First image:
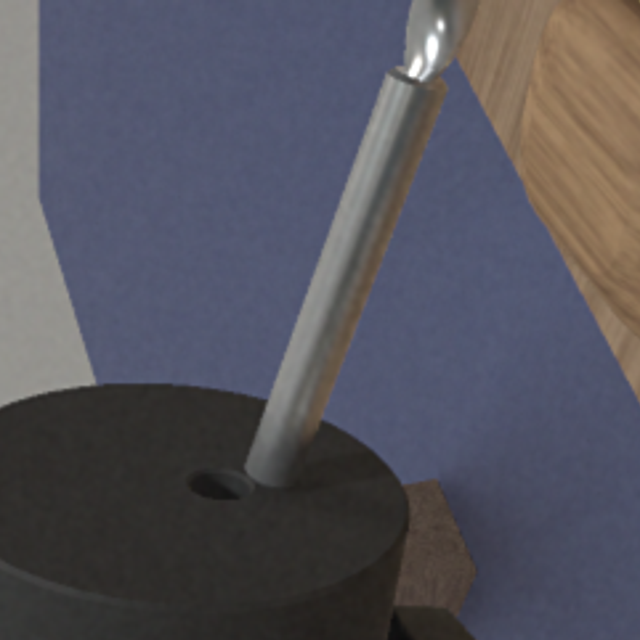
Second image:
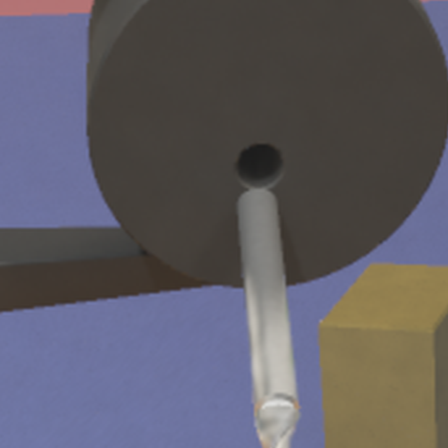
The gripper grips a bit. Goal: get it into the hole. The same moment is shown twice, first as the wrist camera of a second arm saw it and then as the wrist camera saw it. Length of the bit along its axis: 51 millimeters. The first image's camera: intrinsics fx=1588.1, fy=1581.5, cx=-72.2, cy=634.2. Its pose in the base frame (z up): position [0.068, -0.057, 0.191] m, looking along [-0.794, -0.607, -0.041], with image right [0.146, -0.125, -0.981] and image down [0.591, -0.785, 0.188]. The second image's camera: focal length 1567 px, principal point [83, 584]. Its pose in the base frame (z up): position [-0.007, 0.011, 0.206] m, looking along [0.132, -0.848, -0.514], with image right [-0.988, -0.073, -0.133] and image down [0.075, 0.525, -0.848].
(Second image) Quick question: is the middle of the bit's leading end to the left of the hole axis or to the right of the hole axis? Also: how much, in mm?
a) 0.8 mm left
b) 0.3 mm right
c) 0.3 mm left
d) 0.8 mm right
a

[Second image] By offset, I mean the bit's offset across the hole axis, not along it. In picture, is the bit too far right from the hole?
No

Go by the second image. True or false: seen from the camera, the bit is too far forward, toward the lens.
False

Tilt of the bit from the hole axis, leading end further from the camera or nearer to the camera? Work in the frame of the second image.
nearer

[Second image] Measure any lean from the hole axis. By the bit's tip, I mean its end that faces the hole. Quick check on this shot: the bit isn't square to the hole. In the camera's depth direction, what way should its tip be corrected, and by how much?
Away from the camera, 11.1°

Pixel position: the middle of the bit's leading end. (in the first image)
[269, 478]

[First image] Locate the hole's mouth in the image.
[220, 483]

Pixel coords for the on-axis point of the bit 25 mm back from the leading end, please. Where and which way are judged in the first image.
[434, 34]

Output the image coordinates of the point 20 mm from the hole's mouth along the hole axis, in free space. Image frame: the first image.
[262, 133]

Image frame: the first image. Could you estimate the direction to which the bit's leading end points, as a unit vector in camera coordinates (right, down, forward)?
[-0.20, 0.81, 0.55]

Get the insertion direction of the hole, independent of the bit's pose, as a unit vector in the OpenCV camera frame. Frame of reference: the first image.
[0.00, 0.83, 0.55]

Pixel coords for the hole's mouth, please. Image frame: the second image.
[260, 166]

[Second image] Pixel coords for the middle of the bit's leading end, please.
[256, 202]

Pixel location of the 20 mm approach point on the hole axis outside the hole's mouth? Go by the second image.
[285, 294]

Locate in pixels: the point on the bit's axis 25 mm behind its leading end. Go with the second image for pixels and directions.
[279, 432]

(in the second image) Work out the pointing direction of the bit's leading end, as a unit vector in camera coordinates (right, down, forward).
[0.01, -0.77, 0.63]

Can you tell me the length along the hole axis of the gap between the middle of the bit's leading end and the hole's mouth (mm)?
0.4 mm

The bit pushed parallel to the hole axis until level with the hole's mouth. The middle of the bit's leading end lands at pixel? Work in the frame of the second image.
[256, 200]

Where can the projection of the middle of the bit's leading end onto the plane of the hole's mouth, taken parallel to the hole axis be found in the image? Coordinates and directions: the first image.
[268, 484]
